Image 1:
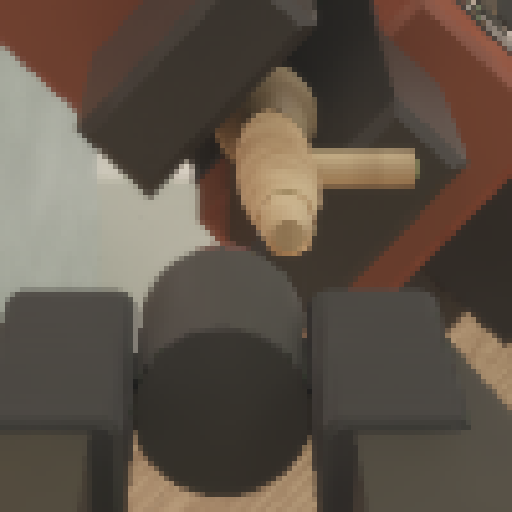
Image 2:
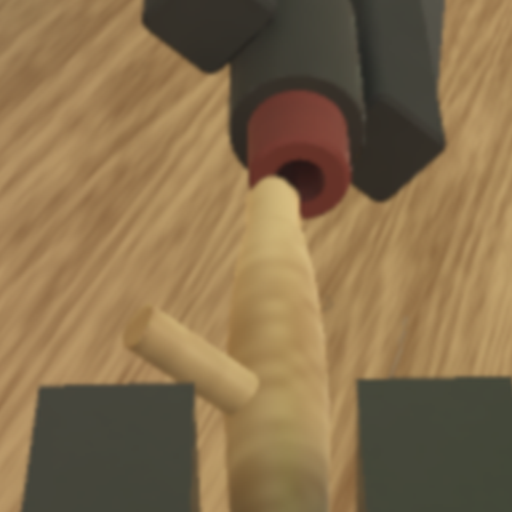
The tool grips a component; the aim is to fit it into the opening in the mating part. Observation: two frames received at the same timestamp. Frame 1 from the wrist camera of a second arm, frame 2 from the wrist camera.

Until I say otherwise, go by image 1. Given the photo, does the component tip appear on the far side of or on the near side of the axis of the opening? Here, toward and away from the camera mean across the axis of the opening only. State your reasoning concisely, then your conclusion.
Image 1: leading end at x=289, y=235, opening at x=222, y=296
Image 2: leading end at x=272, y=190, opening at x=299, y=181
Let g be the gap along the axis, d the offset away from image 1's camera, and s the offset to the right in image 1
s ≈ 4.8 mm
In image 1 it looks 4.2 mm out along the axis: 0.29 g - 0.96 d + 0.04 s = 4.2
In image 2 it looks 0.6 mm out along the axis: 0.57 g + 0.56 d - 0.6 s = 0.6
Solving: g = 7.9 mm, d = -1.8 mm
=> near side
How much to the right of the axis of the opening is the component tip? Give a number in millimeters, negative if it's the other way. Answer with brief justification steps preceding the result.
Leading end at x=289, y=235, opening at x=222, y=296
Gap along the axis ≈ 7.9 mm
Pushed straight in, it lands at x=292, y=267
Its miss has a component of 71.5 px right
Scale that way ≈ 14.84 px/mm
Offset = 71.5 / 14.84 = 4.8 mm
=> 4.8
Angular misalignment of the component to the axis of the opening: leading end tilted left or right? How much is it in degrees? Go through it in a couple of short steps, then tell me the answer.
Leading end at x=289, y=235
50 mm back along its center line: x=261, y=102
If it were straight, that would be at x=275, y=85
The difference has a component of 14.7 px left
At about 11.33 px/mm, that's 14.7 / 11.33 = 1.3 mm
Its tail end leans asin(1.3 / 50) = 1° that way, so its leading end points right
=> 1° right
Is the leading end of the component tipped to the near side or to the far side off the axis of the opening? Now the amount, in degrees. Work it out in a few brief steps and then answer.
Leading end at x=289, y=235
50 mm back along its center line: x=261, y=102
If it were straight, that would be at x=275, y=85
The difference has a component of 16.0 px to the far side
At about 11.08 px/mm, that's 16.0 / 11.08 = 1.4 mm
Its tail end leans asin(1.4 / 50) = 2° that way, so its leading end points to the near side
=> 2° to the near side
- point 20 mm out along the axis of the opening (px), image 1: x=222, y=219
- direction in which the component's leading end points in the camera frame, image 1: [0.02, 0.23, -0.97]
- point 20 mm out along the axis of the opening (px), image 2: x=307, y=358
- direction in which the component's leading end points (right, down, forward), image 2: [0.00, -0.47, 0.88]
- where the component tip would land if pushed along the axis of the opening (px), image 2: x=270, y=128
